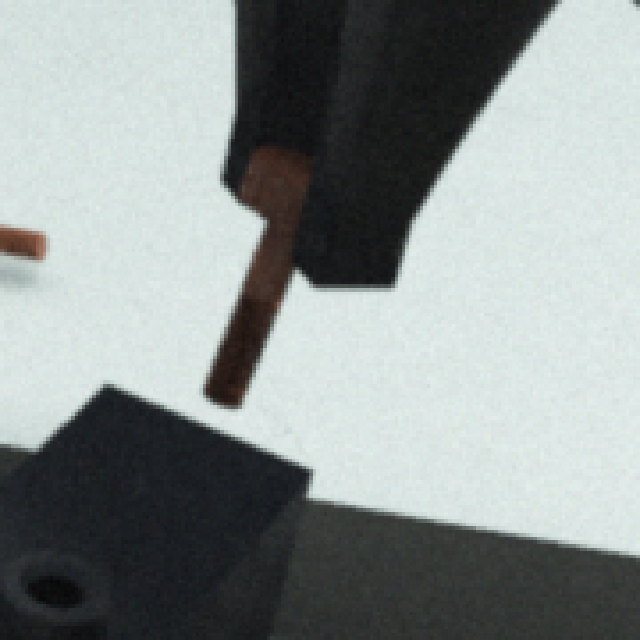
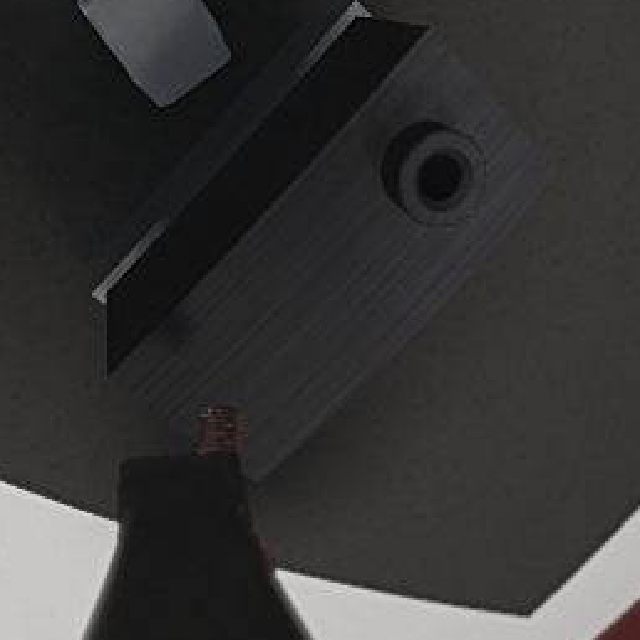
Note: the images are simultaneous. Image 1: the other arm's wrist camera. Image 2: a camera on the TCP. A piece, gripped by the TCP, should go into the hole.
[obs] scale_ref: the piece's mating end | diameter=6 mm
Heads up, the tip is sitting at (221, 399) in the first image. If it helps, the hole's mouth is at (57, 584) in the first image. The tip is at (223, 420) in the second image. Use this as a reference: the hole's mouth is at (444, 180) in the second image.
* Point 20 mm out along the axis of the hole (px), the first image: (82, 443)
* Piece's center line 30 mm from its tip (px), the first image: (302, 188)
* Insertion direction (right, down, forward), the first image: [-0.22, 0.72, 0.66]
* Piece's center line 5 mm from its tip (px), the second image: (221, 443)
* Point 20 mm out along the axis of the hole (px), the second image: (518, 227)
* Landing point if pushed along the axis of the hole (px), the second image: (218, 404)
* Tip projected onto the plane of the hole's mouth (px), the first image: (215, 425)

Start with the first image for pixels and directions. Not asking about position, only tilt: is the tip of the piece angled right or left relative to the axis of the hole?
Left

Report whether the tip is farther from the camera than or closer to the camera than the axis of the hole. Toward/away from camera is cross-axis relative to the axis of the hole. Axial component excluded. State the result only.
Farther

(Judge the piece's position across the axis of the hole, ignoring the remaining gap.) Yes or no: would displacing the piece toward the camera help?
Yes

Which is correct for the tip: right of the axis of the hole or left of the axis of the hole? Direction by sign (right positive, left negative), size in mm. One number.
+15.3

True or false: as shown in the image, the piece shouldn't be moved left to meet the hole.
False

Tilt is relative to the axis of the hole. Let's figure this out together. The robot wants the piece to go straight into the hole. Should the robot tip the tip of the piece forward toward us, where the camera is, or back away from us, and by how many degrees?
Back away from us, 8 degrees.

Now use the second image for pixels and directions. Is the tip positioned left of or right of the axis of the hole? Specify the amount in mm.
Left, 29.6 mm

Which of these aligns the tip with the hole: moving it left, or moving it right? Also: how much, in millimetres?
Right, 29.6 mm
